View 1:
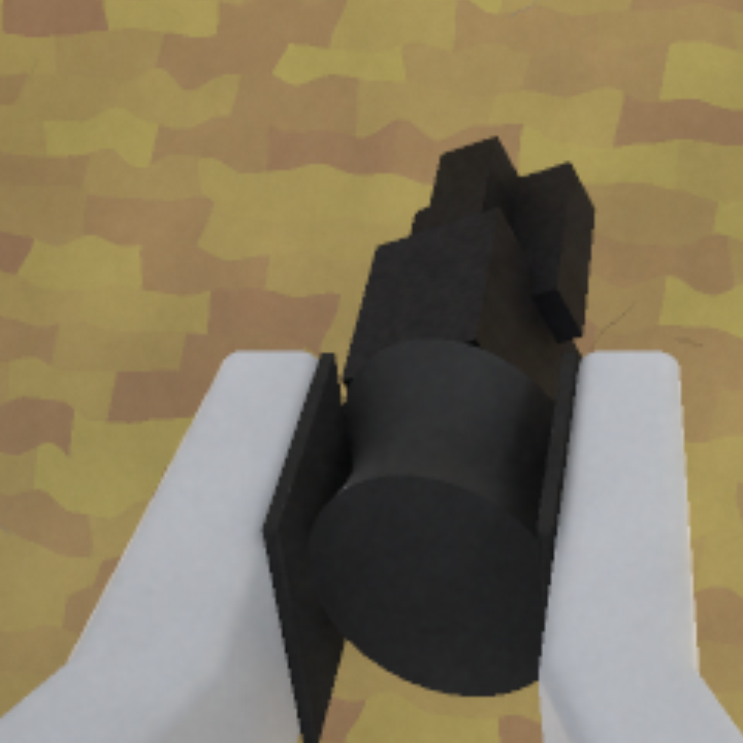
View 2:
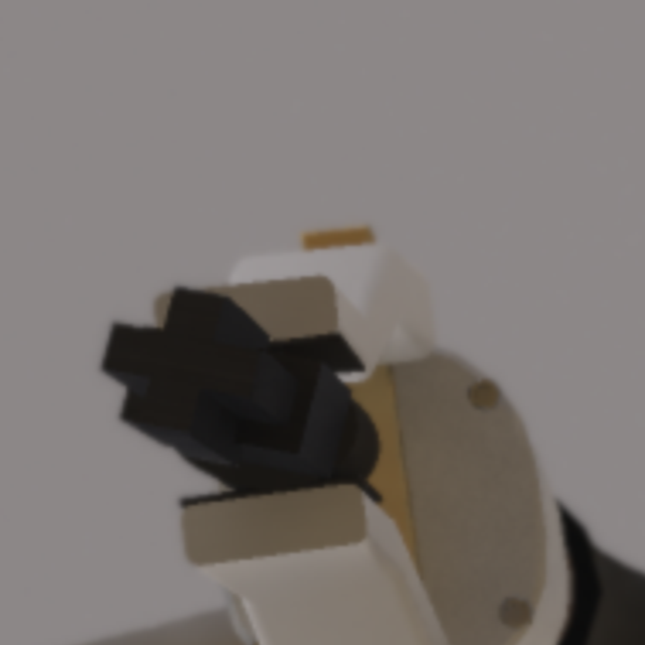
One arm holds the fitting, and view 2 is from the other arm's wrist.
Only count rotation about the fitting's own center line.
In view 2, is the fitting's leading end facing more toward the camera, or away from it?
Toward

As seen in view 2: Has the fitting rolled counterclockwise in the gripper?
No
